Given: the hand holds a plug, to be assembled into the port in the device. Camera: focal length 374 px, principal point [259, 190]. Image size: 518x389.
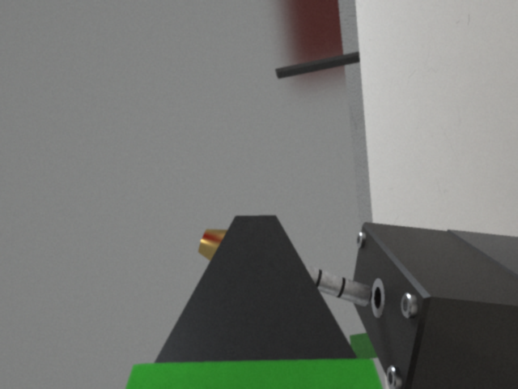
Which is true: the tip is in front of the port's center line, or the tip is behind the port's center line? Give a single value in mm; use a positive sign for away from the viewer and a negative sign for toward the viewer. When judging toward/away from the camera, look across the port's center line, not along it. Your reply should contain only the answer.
0.1
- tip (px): [369, 297]
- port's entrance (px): [377, 297]
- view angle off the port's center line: 71°
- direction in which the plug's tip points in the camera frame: [0.95, 0.32, -0.01]
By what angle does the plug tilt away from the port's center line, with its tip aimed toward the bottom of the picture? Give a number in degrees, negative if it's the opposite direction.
12
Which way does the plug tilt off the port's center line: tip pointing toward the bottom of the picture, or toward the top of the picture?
down
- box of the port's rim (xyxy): [374, 286, 381, 309]
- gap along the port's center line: 2.5 mm
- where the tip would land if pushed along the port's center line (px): [377, 298]
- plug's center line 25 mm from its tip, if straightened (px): [288, 288]
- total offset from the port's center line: 0.1 mm
